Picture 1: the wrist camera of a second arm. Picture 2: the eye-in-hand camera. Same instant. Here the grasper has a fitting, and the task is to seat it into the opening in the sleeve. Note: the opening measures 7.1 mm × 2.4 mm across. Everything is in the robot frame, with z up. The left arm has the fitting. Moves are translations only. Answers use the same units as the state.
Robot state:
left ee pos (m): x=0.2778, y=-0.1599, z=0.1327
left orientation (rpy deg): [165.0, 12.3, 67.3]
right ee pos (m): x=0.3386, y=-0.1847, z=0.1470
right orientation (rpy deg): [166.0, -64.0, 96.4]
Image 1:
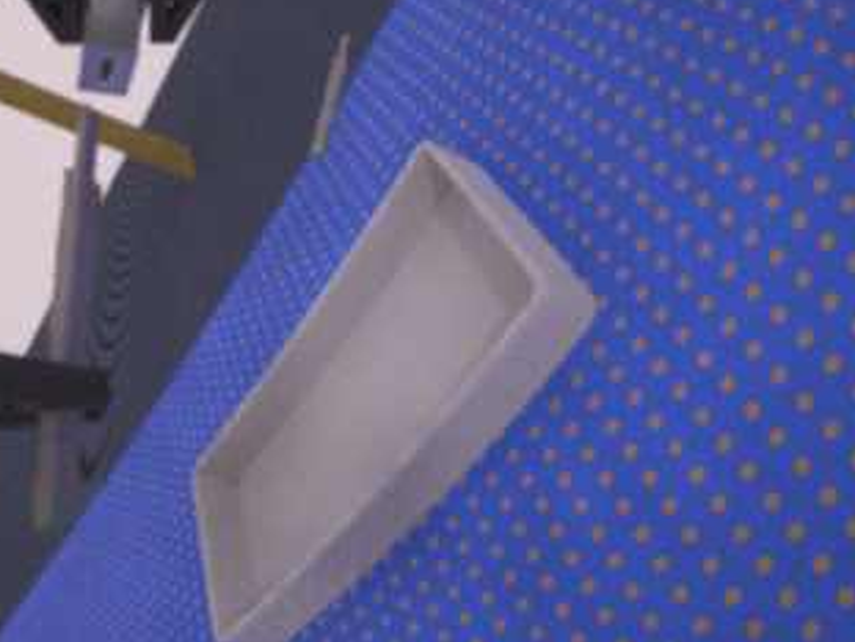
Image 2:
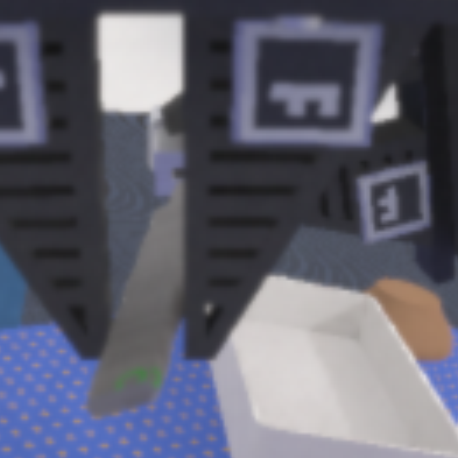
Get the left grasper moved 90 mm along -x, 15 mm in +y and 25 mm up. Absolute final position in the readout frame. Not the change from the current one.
x=0.1878, y=-0.1449, z=0.1577
